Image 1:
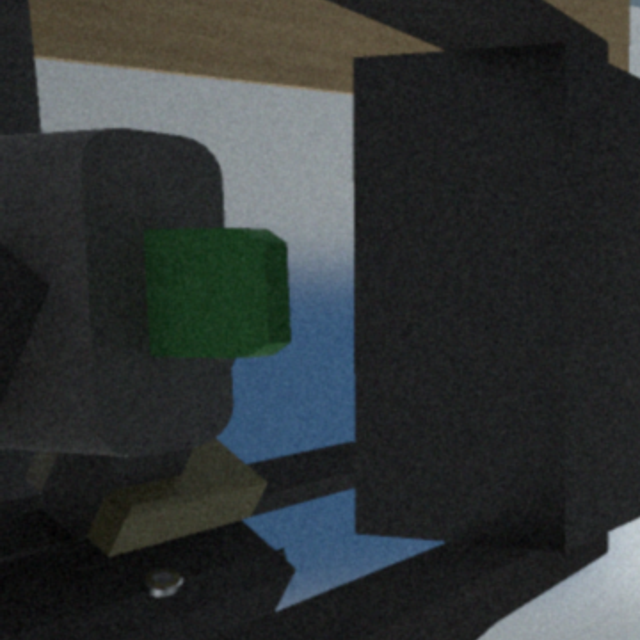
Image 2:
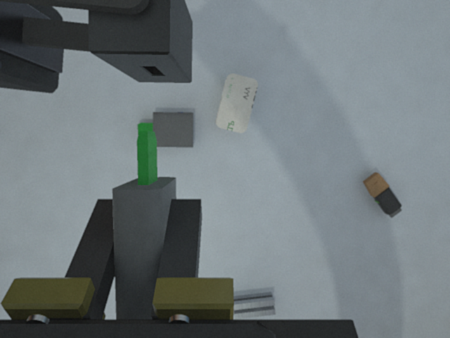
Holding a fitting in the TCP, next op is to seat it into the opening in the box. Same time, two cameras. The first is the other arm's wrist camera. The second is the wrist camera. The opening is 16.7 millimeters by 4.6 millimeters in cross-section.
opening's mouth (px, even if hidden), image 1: (441, 297)
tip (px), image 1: (278, 292)
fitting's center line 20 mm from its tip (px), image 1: (156, 292)
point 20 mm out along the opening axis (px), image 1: (304, 296)
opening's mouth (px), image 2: (153, 71)
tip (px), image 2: (147, 131)
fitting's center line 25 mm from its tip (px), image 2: (148, 199)
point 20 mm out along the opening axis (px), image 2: (152, 127)
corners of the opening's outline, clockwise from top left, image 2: (140, 66), (154, 66), (164, 75), (152, 75)
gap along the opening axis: 21.5 mm
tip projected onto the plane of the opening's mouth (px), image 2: (147, 71)
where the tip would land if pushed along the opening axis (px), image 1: (427, 293)
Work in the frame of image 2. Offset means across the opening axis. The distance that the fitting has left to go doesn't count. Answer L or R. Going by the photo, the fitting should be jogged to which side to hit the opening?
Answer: R
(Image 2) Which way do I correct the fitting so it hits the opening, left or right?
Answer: right
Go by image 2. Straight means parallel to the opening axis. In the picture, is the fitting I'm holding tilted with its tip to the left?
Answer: Yes
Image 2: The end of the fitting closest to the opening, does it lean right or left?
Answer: It leans left.
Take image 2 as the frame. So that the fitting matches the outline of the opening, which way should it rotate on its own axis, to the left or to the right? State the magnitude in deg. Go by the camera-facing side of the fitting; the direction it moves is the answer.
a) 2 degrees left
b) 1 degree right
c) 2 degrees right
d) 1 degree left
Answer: a
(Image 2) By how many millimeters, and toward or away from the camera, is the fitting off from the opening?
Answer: 0.9 mm away from the camera.
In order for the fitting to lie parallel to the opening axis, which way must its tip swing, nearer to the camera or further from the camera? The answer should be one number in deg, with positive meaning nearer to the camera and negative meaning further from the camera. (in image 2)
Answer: 1
